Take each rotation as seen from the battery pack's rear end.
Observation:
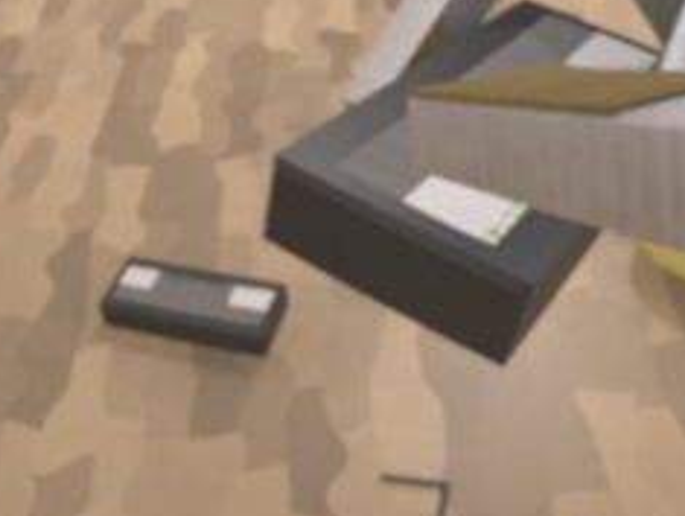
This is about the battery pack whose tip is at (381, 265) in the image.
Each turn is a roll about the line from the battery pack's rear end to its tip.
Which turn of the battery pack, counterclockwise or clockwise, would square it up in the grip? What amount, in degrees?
Clockwise, 12°
